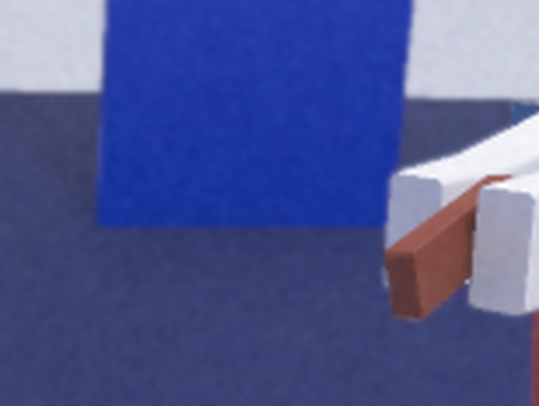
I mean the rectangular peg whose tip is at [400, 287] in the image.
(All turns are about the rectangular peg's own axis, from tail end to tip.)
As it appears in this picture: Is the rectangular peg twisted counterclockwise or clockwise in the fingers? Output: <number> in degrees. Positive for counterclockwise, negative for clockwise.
+7
